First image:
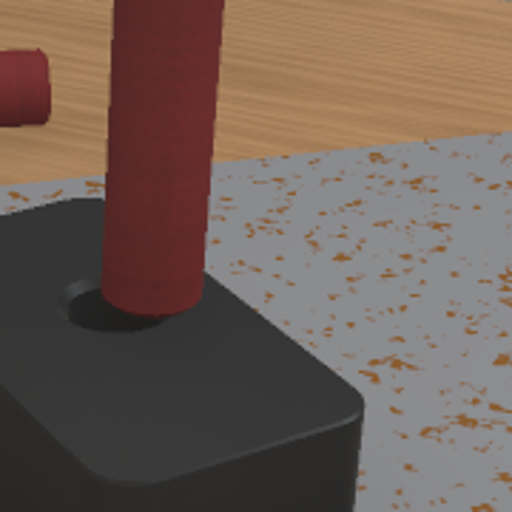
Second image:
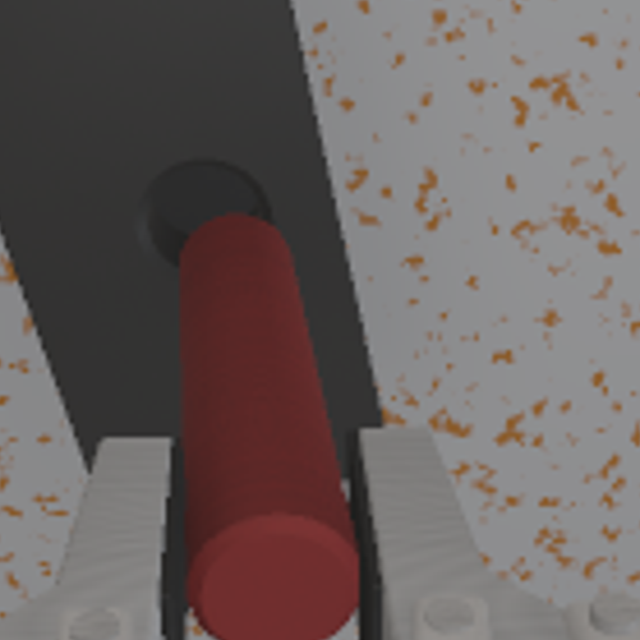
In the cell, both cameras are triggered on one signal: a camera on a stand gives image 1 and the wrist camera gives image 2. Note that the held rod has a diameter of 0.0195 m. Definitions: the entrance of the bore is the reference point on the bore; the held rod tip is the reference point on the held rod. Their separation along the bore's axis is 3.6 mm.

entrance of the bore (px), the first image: (116, 303)
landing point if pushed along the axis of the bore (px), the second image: (234, 256)
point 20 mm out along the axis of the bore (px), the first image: (117, 209)
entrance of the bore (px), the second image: (204, 224)
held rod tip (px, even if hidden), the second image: (235, 264)
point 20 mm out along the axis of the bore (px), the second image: (204, 271)
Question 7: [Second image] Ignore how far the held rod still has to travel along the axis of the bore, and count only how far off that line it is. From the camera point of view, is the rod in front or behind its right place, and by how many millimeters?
Behind, 6 mm
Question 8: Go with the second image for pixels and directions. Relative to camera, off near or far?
Far
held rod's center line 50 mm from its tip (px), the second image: (252, 408)
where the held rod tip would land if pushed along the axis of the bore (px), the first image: (150, 314)
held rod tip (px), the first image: (151, 297)
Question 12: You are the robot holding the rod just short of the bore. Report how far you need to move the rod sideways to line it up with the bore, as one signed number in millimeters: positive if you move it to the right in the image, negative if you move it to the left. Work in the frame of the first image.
-7 mm
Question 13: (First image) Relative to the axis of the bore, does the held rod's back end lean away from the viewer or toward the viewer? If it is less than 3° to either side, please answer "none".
none
